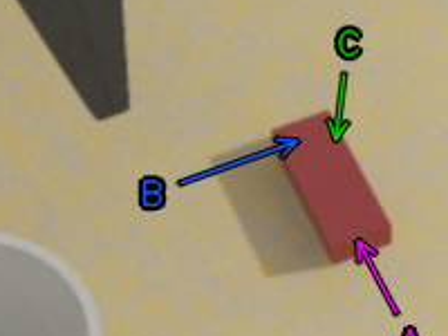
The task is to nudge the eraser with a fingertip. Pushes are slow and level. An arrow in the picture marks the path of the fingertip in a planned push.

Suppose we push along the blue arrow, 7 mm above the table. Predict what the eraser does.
It slides, and turns clockwise by about 20° (seen from above).
